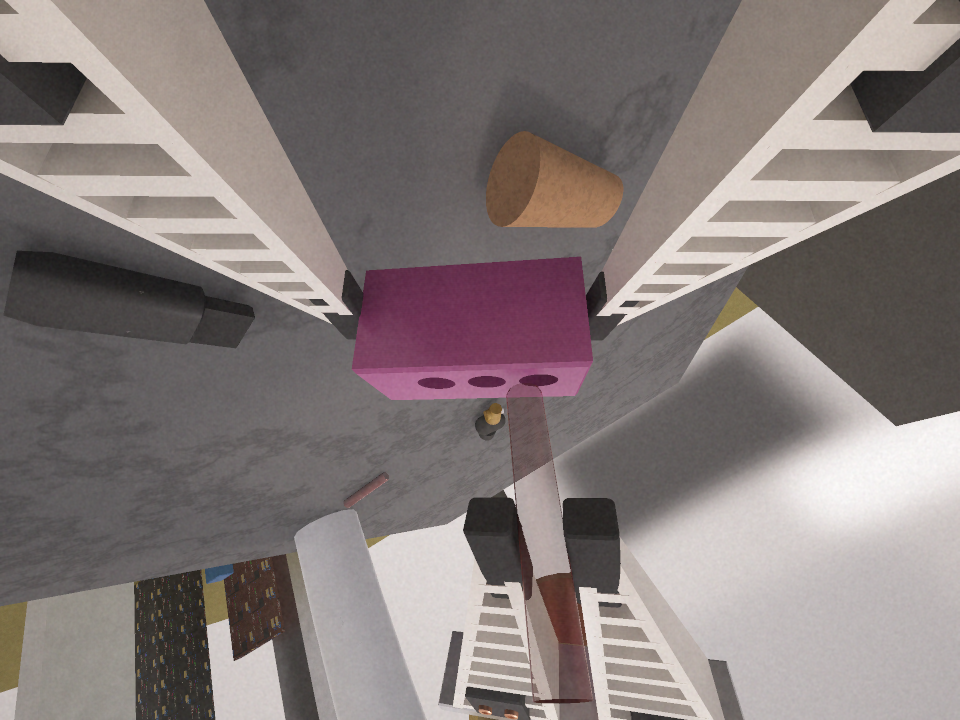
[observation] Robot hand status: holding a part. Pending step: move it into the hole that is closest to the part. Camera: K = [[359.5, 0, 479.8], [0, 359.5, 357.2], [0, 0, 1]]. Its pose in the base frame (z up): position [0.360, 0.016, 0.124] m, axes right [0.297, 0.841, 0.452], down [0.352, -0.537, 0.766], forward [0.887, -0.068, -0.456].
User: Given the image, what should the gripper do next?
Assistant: Tilt the part's rear end 5° left and 19° away from the camera, pivoting on its leading end. Shift the part 4 mm right and 1 mm towards the camera. Then push it straight in.
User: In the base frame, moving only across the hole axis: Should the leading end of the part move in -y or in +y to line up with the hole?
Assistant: +y
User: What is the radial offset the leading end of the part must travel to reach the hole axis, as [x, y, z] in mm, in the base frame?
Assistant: [-0.5, 3.5, 1.9]
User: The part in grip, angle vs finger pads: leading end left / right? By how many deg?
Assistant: Left, 7°
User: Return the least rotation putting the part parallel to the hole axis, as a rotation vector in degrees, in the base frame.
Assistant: [8, 16, 9]
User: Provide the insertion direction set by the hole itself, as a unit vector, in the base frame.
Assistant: [0.00, 0.48, -0.88]
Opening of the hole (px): (538, 380)
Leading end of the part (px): (523, 392)
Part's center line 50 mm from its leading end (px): (555, 639)
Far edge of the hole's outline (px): (538, 386)
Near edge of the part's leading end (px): (522, 383)
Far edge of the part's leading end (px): (524, 401)
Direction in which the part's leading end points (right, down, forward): [-0.03, -0.76, 0.65]
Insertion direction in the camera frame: [0.01, -0.93, 0.37]
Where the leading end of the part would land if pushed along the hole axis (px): (523, 382)
